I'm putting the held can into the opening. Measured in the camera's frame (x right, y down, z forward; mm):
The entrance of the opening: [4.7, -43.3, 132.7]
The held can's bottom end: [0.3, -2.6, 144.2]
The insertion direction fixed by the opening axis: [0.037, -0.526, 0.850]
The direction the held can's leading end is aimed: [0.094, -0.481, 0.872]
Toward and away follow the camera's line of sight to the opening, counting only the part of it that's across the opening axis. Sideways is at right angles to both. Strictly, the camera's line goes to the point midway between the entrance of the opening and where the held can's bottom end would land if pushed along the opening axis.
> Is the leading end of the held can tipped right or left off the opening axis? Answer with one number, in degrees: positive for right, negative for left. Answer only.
+3
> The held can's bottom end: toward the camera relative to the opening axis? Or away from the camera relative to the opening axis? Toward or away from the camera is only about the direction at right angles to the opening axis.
Away
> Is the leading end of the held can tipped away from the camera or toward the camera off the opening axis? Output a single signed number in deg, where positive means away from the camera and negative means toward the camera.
+3
